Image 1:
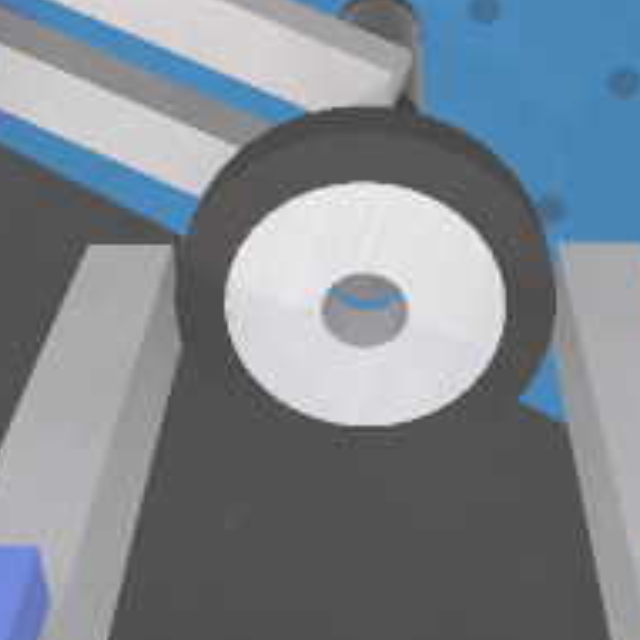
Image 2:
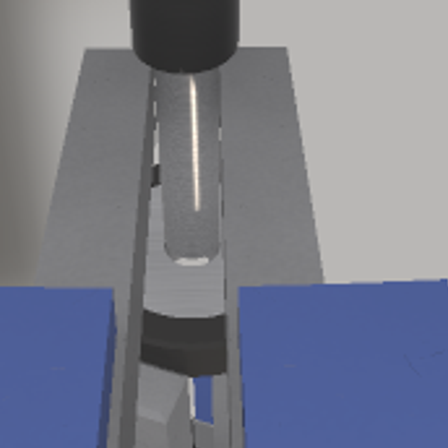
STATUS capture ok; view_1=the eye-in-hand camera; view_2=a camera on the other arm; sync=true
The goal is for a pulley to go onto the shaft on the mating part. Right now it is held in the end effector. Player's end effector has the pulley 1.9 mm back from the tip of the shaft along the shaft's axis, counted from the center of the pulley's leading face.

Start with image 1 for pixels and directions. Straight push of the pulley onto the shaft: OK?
Yes. It's lined up and straight, so guide it straight on.
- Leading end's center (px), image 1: (366, 273)
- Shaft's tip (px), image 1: (366, 266)
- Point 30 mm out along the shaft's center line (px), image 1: (361, 401)
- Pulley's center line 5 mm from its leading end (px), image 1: (365, 293)
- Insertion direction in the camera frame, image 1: [-0.05, -0.46, 0.89]
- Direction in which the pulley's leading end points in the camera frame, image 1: [-0.05, -0.46, 0.89]
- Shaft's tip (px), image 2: (192, 237)
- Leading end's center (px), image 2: (192, 244)
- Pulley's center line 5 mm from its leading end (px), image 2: (193, 262)
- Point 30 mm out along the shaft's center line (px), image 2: (196, 334)
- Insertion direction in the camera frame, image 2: [0.03, -0.78, -0.62]
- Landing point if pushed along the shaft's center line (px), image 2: (192, 237)
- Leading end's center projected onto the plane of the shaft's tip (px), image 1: (366, 266)
